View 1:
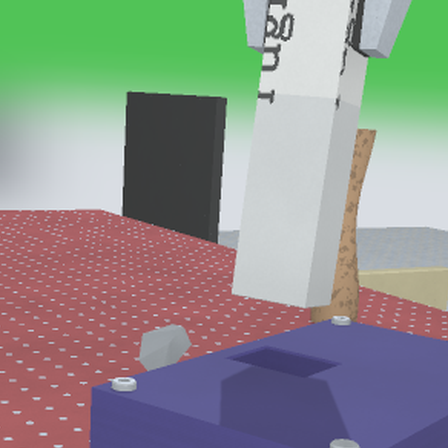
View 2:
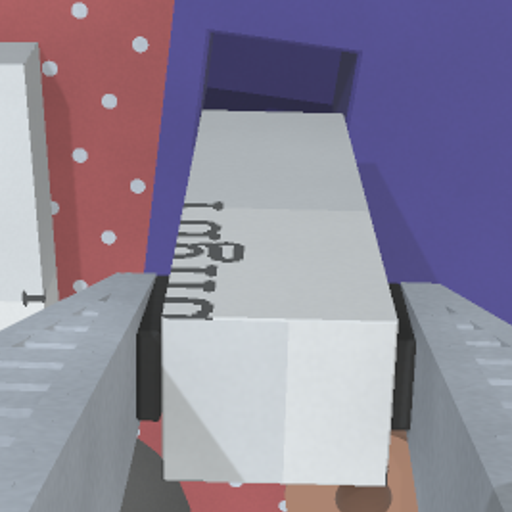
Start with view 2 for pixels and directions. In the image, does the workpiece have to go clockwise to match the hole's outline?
Yes.
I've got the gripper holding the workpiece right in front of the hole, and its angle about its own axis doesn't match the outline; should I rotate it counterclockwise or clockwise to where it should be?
Rotate it 7° clockwise.
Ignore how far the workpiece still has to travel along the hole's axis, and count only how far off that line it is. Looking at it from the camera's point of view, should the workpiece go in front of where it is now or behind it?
front
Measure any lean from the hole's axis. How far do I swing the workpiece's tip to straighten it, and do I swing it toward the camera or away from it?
6°, toward the camera
